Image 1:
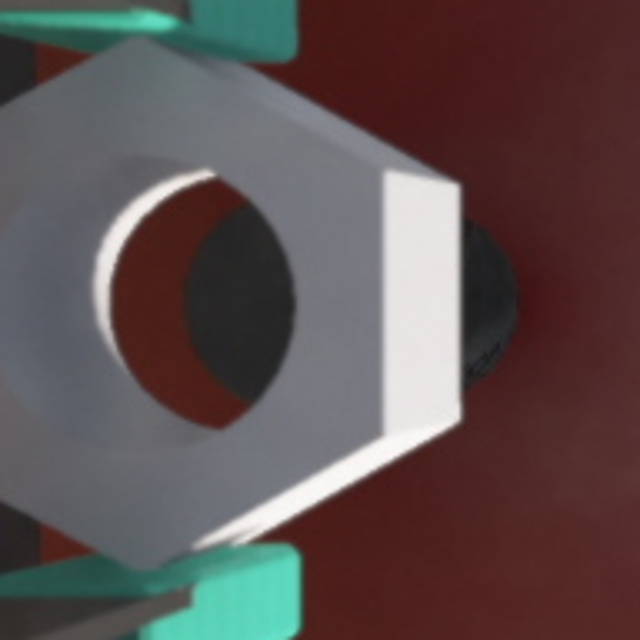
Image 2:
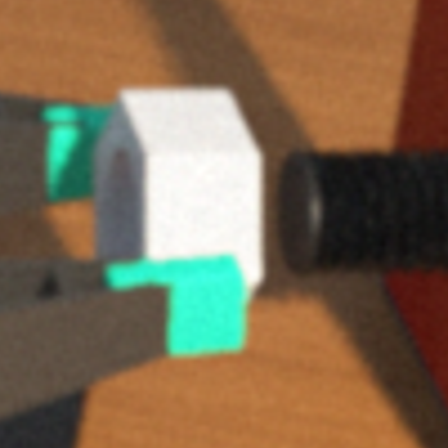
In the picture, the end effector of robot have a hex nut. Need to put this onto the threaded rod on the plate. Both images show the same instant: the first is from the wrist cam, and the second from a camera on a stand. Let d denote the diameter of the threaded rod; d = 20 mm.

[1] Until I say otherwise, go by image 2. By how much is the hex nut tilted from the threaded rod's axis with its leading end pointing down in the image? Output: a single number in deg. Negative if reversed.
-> 0
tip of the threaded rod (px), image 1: [299, 302]
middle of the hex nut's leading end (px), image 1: [246, 303]
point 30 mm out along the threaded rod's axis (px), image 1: [122, 303]
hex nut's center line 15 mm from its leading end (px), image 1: [154, 304]
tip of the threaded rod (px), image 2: [292, 212]
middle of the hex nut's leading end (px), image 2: [228, 213]
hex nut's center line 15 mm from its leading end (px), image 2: [134, 214]
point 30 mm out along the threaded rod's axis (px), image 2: [103, 213]
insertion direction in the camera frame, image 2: [0.97, 0.03, 0.24]
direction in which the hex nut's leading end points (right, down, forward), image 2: [0.97, 0.03, 0.25]
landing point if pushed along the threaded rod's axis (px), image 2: [292, 212]
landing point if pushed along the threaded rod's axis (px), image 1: [297, 302]

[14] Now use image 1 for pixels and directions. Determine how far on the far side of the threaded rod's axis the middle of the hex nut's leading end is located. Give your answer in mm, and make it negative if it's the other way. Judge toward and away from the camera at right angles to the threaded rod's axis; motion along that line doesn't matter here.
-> 0.1
